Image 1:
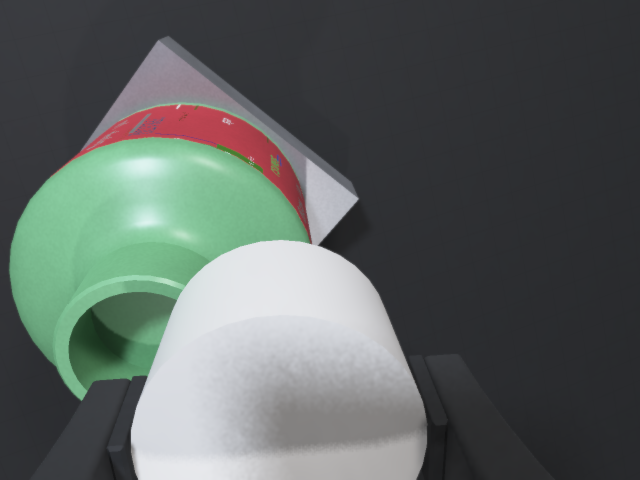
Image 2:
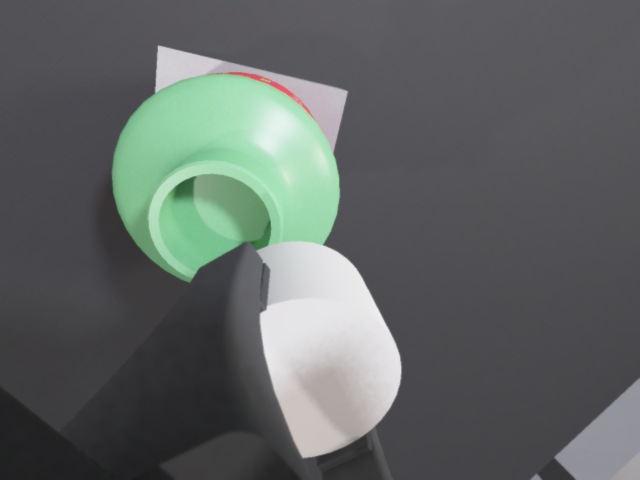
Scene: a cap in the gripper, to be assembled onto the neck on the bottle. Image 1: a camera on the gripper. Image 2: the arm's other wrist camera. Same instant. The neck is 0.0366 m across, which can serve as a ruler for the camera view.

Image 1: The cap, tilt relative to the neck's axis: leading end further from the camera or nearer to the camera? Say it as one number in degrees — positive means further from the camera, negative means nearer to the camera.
3
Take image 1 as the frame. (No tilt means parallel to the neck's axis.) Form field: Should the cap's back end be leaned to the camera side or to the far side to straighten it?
The back end should be leaned 3° to the far side.
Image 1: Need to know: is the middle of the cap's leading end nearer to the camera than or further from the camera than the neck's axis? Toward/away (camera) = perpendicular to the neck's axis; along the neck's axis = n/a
nearer
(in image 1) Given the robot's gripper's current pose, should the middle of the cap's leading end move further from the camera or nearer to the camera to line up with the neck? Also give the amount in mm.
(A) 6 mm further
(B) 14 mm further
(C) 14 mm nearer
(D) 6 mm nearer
B
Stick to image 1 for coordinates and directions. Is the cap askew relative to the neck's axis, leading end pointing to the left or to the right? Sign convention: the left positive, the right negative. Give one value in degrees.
-1
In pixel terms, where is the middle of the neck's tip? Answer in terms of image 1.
(144, 356)
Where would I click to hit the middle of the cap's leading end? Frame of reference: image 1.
(280, 343)
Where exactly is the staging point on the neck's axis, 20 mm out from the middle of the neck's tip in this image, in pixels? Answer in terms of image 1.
(121, 422)
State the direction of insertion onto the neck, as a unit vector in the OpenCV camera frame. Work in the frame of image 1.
[-0.08, -0.39, 0.92]
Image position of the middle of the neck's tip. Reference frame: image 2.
(215, 227)
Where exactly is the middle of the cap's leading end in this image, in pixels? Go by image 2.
(293, 310)
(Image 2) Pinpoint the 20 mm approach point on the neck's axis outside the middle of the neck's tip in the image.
(202, 261)
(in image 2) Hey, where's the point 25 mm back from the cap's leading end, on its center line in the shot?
(302, 373)
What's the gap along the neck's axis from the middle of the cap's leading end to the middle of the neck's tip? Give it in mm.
11 mm
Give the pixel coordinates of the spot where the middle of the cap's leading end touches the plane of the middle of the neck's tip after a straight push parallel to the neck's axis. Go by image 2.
(292, 290)
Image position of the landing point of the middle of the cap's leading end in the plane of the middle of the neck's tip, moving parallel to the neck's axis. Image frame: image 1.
(279, 314)
